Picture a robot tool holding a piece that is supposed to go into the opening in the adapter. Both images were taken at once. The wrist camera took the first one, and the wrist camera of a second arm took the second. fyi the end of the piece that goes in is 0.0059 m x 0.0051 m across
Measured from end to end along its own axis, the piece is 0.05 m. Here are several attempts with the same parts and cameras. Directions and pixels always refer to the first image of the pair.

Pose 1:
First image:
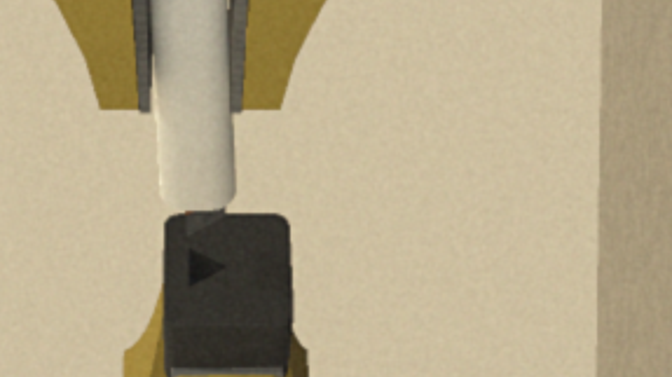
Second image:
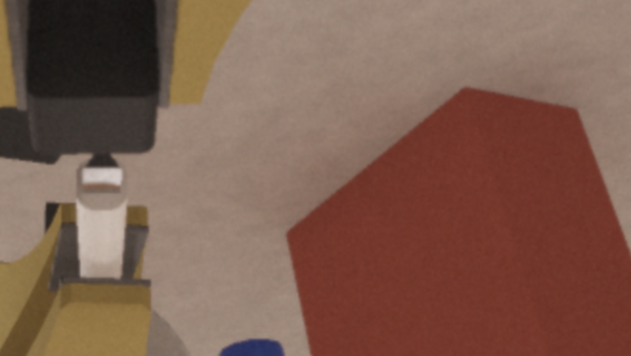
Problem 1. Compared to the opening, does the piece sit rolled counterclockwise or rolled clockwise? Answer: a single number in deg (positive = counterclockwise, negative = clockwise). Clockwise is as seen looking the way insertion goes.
0

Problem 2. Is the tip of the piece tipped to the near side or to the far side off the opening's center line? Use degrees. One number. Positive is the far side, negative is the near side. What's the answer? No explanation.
0

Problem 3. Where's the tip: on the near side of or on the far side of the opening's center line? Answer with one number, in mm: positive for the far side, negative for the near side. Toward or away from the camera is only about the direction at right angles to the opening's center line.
1.2

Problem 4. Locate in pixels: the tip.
(200, 217)

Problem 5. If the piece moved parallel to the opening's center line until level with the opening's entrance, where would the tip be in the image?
(199, 259)

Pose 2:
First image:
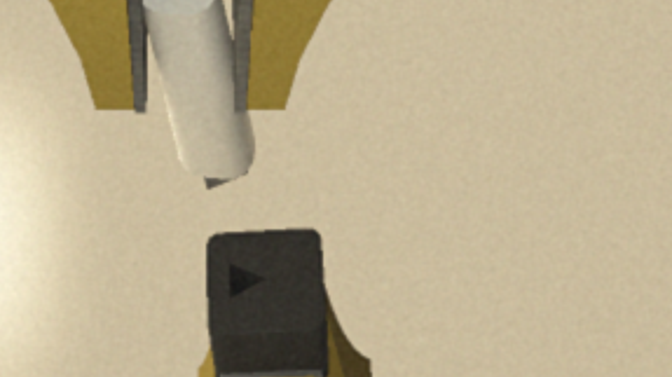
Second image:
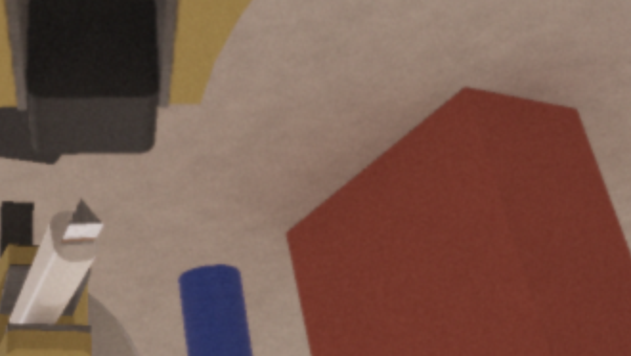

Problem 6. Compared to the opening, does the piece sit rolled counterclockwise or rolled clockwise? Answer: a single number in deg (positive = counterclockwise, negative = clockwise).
-10

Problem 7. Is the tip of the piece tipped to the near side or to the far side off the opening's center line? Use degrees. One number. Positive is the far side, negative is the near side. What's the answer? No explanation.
14

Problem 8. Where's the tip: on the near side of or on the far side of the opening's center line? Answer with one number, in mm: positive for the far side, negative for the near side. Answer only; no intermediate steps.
-1.6

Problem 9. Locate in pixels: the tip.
(223, 171)

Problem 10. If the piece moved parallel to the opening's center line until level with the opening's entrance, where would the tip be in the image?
(238, 289)

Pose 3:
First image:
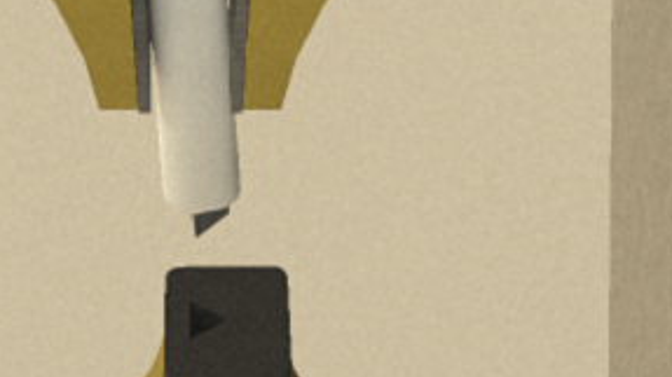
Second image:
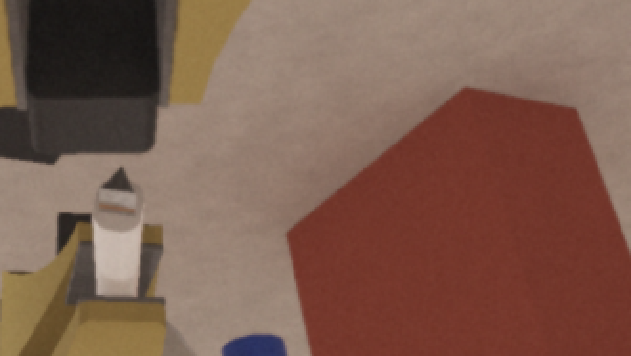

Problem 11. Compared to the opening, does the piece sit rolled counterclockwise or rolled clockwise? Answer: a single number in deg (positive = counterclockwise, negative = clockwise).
11

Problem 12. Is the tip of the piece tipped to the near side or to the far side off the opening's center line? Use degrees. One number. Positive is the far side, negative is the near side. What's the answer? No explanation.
0

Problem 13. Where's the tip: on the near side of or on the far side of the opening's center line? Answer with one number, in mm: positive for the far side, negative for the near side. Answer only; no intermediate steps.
4.0

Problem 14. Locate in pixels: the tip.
(204, 218)

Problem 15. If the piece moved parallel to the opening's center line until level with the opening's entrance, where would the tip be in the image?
(204, 295)
